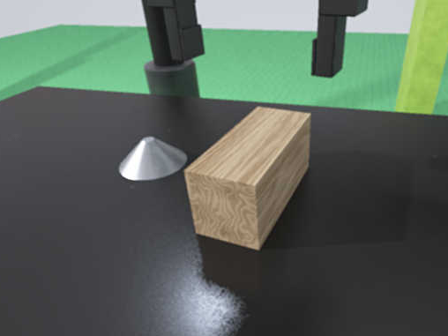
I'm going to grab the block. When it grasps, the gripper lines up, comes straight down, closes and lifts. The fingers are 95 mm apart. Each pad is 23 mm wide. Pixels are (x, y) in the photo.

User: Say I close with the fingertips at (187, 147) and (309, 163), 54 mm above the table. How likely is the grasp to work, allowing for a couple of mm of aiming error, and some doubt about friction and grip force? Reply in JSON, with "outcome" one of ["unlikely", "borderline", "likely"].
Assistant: {"outcome": "borderline"}
